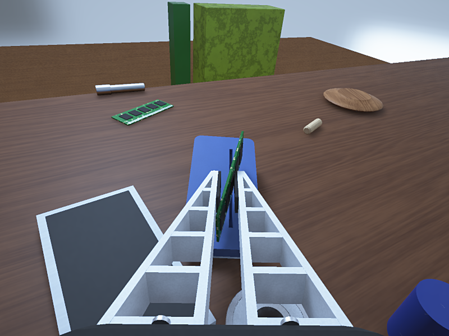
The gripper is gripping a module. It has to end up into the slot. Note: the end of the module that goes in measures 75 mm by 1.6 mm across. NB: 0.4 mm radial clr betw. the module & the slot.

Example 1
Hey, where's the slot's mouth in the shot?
(231, 183)
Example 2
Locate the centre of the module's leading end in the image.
(230, 195)
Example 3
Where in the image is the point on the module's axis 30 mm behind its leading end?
(231, 168)
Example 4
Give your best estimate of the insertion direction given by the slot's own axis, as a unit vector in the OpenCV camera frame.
[-0.08, 0.66, 0.75]
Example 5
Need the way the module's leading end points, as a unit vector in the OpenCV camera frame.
[-0.02, 0.66, 0.75]
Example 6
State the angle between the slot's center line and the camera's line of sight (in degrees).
39 degrees
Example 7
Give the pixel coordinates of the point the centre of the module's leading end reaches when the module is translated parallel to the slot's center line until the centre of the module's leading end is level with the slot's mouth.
(230, 199)
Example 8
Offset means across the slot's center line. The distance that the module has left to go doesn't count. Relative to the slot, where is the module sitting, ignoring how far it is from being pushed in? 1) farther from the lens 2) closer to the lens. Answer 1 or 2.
2
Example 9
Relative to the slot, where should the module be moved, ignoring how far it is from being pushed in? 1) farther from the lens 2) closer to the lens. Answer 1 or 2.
1
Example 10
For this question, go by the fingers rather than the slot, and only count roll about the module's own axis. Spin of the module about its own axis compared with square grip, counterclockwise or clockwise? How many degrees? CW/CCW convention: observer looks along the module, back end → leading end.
clockwise, 13 degrees
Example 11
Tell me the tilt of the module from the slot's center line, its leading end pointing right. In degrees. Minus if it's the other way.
4
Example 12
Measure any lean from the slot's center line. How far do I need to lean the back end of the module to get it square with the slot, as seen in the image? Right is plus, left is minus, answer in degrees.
4°
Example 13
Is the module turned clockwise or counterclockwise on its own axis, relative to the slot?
clockwise
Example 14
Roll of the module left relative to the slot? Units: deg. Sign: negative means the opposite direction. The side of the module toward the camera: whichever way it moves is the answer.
13
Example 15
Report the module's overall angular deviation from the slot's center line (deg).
4 degrees
